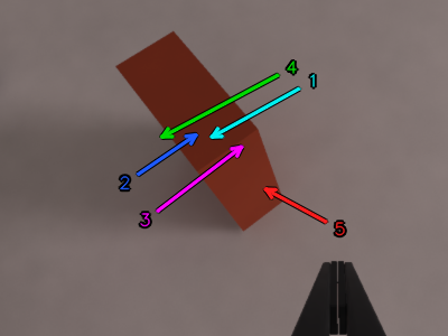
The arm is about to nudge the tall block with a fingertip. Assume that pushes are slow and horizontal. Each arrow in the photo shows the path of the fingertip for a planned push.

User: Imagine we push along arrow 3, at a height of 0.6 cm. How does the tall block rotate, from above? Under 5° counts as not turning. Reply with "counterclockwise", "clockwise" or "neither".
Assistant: clockwise
